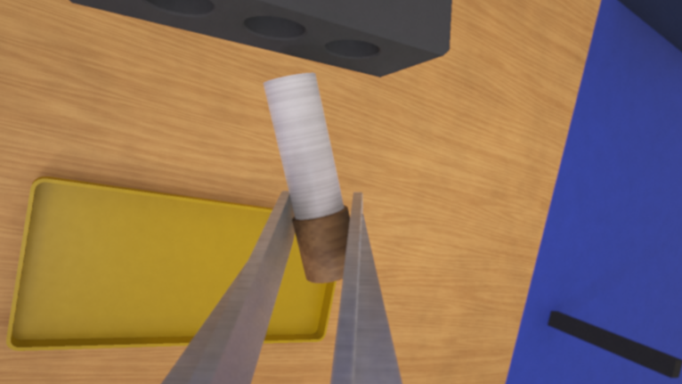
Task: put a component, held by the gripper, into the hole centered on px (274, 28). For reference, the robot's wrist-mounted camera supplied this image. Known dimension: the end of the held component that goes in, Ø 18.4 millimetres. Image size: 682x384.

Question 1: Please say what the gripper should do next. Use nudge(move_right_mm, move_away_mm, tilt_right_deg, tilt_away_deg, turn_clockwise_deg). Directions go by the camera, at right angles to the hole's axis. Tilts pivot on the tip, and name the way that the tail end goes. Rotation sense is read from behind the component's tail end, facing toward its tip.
nudge(-5.5, -12.2, -16, -9, 0)
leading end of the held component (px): (289, 78)
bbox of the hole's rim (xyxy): [243, 16, 305, 39]
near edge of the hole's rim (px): (274, 17)
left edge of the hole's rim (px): (243, 25)
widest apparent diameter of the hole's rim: 62 px
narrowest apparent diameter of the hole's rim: 21 px
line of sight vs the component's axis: 85°
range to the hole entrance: 16.6 cm
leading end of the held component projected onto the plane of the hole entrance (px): (291, 43)
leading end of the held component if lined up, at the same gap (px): (273, 66)
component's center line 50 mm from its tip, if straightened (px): (282, 222)
